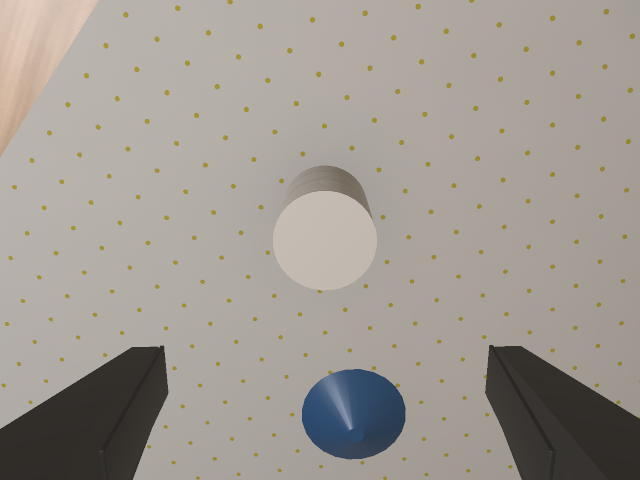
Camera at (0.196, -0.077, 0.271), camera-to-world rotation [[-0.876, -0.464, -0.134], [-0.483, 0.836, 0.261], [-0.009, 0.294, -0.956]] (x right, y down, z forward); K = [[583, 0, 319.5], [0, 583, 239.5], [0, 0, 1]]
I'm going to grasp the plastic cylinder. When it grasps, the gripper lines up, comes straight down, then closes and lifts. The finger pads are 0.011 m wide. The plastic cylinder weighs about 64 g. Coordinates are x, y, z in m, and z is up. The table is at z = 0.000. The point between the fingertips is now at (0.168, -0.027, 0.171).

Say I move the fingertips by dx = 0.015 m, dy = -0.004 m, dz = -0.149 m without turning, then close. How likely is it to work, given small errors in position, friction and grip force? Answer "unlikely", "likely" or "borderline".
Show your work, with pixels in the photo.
Open fingertips: (227, 173) and (371, 172)
Their height above the table: 0.022 m
Way in: clear.
The fingers overlap it by 0.034 m from their tips.
They meet a corner or a slope.
That's too steep for friction to hold.
Answer: unlikely

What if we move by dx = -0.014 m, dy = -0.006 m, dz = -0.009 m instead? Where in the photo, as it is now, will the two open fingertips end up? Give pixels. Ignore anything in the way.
(247, 355) and (544, 354)

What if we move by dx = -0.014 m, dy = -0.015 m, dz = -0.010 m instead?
(271, 321) and (572, 320)
